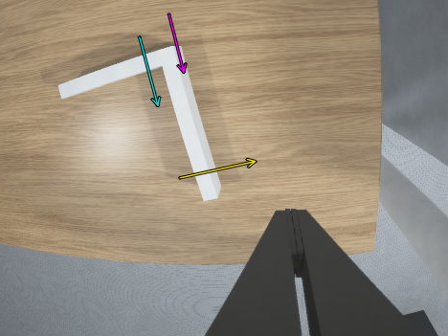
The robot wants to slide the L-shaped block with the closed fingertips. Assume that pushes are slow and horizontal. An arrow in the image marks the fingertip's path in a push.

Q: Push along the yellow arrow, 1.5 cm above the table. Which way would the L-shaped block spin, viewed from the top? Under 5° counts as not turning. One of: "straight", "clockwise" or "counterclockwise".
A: counterclockwise
